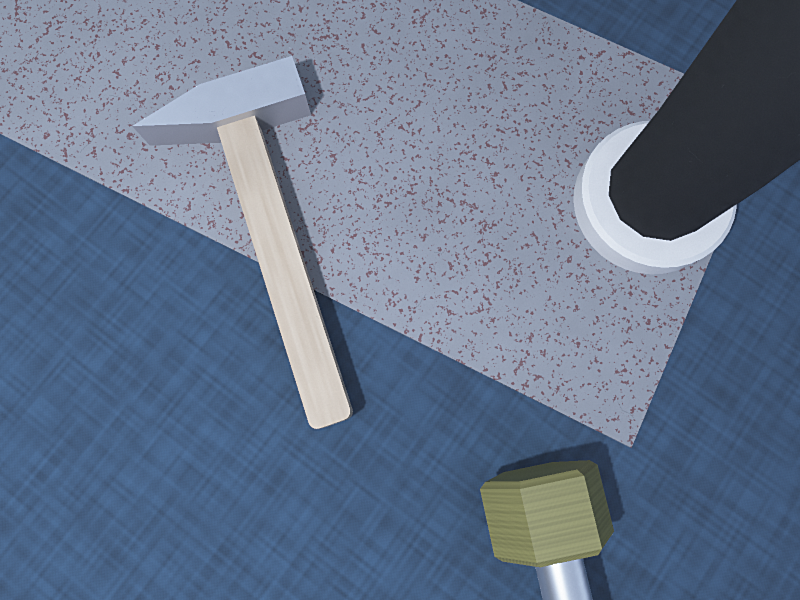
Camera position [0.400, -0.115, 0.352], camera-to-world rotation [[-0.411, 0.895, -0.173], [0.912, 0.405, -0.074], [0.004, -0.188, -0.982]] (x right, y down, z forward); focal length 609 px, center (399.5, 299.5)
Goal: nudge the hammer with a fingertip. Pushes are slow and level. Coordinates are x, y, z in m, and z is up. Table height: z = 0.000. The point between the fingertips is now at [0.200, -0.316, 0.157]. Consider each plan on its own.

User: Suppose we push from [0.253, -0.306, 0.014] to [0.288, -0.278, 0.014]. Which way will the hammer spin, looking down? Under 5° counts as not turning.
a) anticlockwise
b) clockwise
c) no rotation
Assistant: a

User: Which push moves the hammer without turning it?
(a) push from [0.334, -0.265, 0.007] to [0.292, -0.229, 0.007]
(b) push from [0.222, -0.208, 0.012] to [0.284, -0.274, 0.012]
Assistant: (b)

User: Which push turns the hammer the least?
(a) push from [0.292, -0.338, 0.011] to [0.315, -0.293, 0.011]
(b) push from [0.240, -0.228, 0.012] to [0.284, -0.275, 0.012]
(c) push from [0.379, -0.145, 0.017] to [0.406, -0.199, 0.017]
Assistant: (b)

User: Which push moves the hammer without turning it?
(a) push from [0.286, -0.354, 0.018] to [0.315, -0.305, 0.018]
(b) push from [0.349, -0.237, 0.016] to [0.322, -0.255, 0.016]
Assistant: (b)

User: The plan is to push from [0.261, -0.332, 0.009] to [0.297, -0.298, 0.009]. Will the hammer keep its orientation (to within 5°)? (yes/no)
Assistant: no

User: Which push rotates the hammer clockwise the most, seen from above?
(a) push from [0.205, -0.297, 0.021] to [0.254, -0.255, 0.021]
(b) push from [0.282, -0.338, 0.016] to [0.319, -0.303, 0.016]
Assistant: (a)
